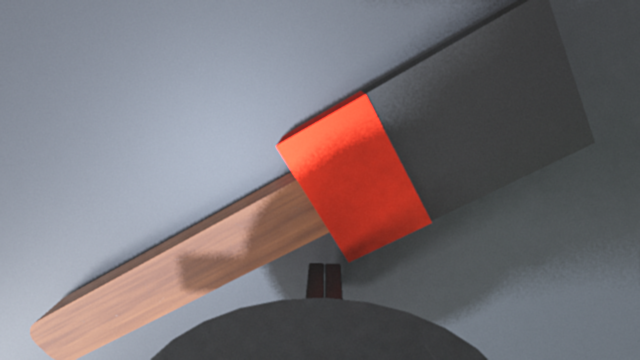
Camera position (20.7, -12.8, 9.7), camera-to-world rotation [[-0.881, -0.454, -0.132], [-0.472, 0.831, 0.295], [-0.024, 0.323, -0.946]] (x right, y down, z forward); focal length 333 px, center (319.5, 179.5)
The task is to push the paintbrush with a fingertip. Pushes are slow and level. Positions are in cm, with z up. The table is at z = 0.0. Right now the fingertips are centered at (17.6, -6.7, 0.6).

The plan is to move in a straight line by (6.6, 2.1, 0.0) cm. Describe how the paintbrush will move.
It slides, and turns clockwise by about 20° (seen from above).

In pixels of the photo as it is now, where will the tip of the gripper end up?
(109, 251)

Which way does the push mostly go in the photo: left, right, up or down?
left

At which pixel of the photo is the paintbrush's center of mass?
(309, 201)

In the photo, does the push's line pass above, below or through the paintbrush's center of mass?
Below it

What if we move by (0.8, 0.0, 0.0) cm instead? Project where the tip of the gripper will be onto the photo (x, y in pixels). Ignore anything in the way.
(302, 278)
